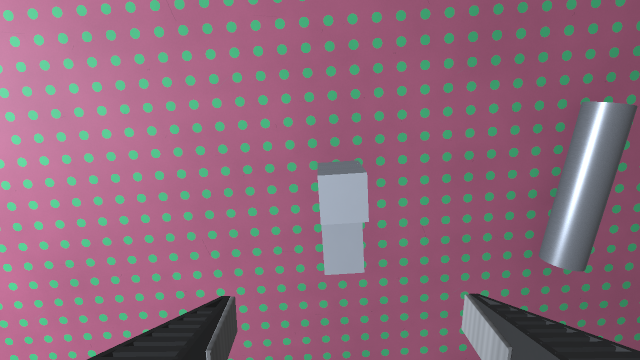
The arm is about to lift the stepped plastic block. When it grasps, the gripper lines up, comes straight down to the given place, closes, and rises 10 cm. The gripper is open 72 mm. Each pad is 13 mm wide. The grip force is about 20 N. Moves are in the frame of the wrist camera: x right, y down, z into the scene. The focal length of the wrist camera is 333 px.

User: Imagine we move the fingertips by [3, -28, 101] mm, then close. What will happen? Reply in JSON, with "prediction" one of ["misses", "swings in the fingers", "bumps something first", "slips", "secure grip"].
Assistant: {"prediction": "secure grip"}

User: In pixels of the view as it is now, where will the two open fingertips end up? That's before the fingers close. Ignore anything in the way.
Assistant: [281, 202] and [397, 201]

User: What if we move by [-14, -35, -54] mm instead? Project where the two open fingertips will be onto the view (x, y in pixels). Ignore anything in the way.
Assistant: [62, 229] and [519, 225]

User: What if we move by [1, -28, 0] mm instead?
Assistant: [238, 226] and [464, 225]

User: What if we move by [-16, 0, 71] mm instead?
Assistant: [240, 259] and [376, 258]
